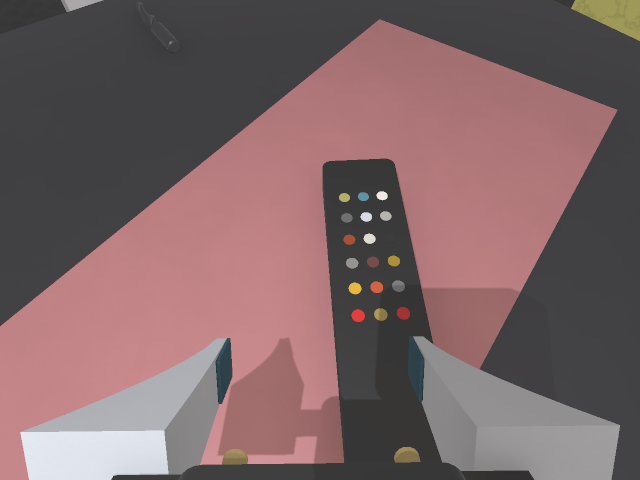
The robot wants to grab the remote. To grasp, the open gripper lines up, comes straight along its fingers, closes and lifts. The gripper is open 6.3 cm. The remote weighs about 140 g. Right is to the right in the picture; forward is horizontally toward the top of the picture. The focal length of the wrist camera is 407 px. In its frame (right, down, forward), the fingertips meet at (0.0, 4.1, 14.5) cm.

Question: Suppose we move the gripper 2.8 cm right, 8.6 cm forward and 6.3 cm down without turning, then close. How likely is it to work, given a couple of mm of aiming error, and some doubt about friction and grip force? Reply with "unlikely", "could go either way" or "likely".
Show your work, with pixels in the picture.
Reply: Open fingertips: (314, 246) and (419, 245)
Their height above the table: 1.5 cm
Way in: clear.
The fingers overlap it by 1.5 cm from their tips.
Width at the pads: 4.9 cm
Once gripped, the pads press on it head-on.
Weight: about 140 g
Center of mass: (373, 288)
The pads can hold that.
Answer: likely
